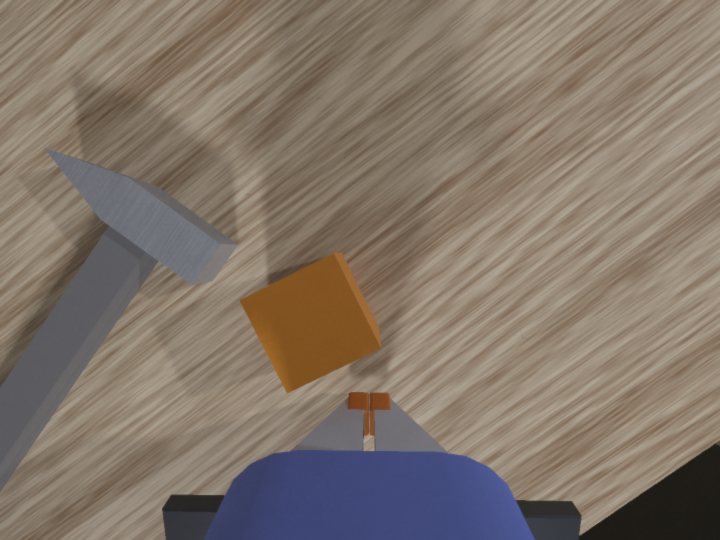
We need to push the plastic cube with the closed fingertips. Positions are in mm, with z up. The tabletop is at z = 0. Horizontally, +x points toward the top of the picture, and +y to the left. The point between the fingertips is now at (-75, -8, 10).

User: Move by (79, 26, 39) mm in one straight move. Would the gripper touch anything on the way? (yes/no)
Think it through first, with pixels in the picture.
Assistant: Path of the gripper's tip: (369, 404) to (292, 221)
Height above the table: 10 mm to 48 mm
After 21 mm, a finger hits the plastic cube at (309, 381).
Answer: yes
